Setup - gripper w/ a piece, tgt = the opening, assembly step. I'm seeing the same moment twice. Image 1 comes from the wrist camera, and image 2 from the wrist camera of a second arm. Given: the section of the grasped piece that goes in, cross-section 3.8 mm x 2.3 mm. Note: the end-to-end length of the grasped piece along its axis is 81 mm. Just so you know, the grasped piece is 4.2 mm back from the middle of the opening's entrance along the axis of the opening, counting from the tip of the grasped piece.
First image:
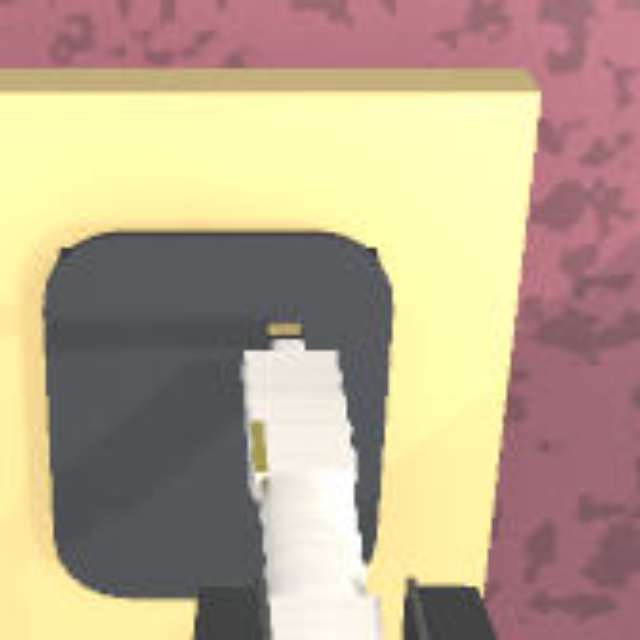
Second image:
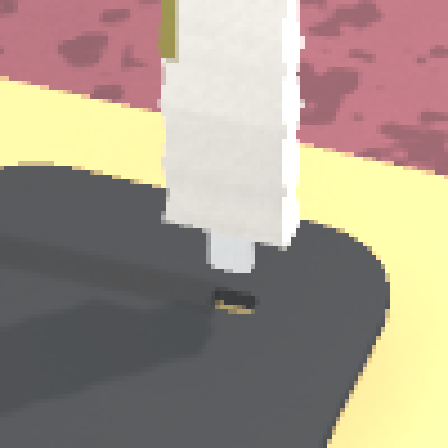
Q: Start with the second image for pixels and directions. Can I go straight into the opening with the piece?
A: Yes. It's lined up and straight, so guide it straight in.
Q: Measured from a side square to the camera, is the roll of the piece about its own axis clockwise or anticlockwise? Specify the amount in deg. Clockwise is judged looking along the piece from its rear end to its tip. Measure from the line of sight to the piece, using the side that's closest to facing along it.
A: Can't tell exactly from this view: probably between 42.0 degrees clockwise and 5.0 degrees clockwise. I'd look again from closer, or from another side.
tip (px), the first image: (287, 348)
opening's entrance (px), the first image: (285, 332)
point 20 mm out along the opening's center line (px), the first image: (295, 412)
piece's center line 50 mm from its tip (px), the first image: (318, 592)
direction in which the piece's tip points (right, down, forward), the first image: [0.00, -0.50, 0.86]
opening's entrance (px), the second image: (232, 300)
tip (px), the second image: (232, 262)
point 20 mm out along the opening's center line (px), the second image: (230, 111)
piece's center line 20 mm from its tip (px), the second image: (230, 68)
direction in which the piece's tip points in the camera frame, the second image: [-0.02, 0.63, 0.78]
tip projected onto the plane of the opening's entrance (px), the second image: (232, 300)
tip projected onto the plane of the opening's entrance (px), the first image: (285, 332)
